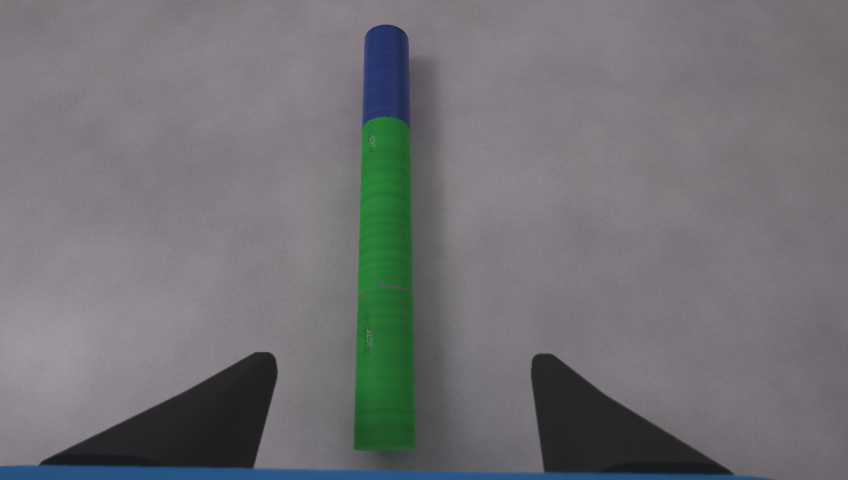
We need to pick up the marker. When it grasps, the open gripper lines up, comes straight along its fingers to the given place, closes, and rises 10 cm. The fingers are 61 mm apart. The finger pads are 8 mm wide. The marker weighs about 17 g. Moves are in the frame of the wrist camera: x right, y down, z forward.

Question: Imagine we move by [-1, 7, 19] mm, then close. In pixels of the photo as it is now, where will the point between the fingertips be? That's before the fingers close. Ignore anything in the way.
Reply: [402, 374]

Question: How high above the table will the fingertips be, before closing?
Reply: 8 mm

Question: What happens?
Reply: It's held firmly, and lifts cleanly.

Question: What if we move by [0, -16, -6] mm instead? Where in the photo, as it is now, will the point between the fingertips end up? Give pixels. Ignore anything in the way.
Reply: [402, 300]

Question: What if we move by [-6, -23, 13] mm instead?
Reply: [383, 268]

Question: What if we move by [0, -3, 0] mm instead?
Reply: [403, 354]

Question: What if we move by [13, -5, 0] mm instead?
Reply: [458, 345]
